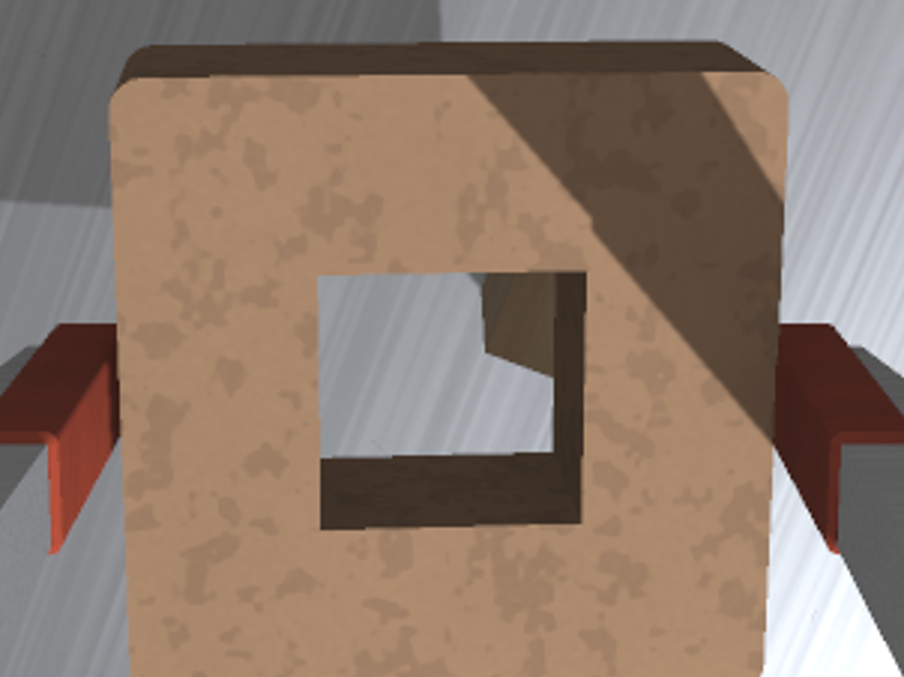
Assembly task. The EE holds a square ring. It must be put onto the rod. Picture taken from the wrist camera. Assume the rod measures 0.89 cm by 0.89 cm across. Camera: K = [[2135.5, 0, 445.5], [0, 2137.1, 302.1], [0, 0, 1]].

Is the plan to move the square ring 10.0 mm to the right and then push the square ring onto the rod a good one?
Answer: No. Swing the square ring's tail end 5° to the left and 5° toward the top of the picture, pivoting on its leading end. Roll it 21° clockwise, as seen from its tail end. Then make that move, and push it straight on.
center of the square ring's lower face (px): (434, 340)
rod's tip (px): (552, 323)
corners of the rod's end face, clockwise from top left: (522, 256), (620, 293), (581, 389), (484, 352)
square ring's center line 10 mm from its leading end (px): (444, 376)
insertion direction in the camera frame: [0.01, -0.18, 0.98]
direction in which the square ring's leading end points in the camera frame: [-0.09, -0.26, 0.96]
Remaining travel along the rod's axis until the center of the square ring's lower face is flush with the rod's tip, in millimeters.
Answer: Unclear from nearly end-on: probably 5 to 25 mm. A side view would help.
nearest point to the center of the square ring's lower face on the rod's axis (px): (556, 342)
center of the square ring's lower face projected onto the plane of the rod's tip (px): (435, 321)
